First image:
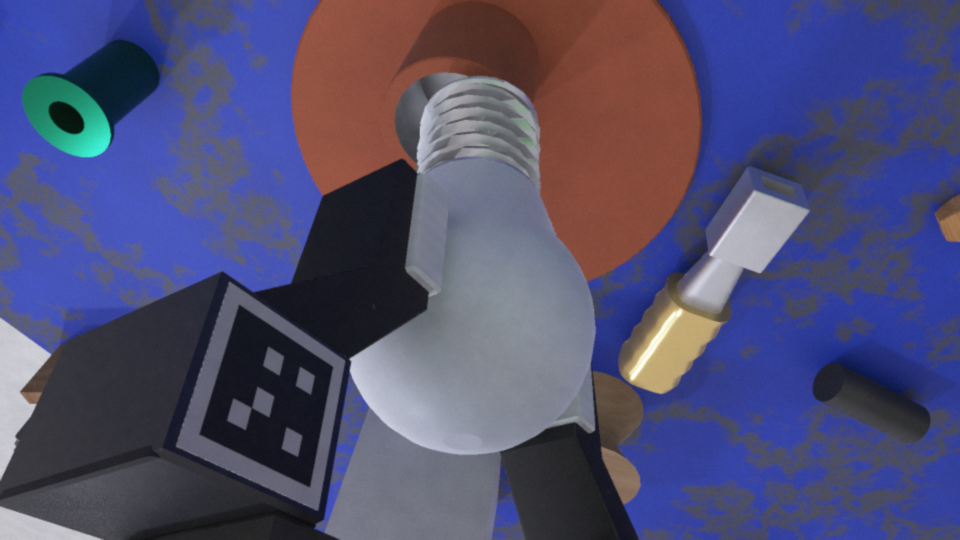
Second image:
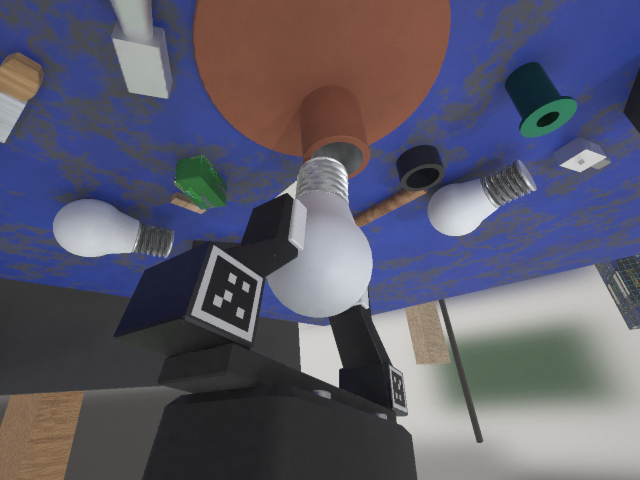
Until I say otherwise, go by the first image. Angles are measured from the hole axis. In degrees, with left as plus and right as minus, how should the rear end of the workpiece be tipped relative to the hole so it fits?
+10°

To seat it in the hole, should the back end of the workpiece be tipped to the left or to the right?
left

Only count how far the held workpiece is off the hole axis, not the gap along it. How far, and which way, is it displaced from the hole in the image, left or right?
5.5 mm right

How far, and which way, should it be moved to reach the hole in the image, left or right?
5.5 mm left

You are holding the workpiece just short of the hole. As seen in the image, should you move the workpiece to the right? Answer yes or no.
No

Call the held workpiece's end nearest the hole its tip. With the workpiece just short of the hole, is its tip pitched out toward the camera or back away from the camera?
Out toward the camera

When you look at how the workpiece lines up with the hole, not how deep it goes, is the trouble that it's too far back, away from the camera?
No

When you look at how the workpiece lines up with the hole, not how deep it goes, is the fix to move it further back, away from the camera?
Yes
